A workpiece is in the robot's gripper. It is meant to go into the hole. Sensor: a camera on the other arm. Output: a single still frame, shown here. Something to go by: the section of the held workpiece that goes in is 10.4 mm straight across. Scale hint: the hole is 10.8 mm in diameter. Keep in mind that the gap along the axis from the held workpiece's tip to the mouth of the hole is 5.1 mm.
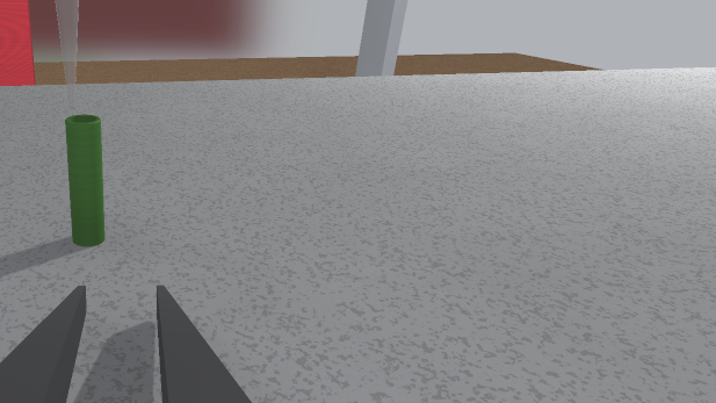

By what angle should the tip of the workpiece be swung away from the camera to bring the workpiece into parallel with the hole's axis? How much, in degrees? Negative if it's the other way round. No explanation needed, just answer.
+18

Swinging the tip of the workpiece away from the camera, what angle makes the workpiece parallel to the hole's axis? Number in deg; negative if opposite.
+18

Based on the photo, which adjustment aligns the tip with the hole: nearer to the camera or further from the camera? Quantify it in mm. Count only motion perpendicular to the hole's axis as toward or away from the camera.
1.5 mm further
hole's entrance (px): (83, 118)
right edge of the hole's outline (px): (96, 118)
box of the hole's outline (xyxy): [68, 115, 96, 122]
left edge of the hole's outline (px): (68, 119)
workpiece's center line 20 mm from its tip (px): (69, 53)
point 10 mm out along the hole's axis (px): (81, 93)
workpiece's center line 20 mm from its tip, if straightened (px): (68, 52)
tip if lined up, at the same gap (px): (82, 105)
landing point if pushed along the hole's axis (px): (72, 120)
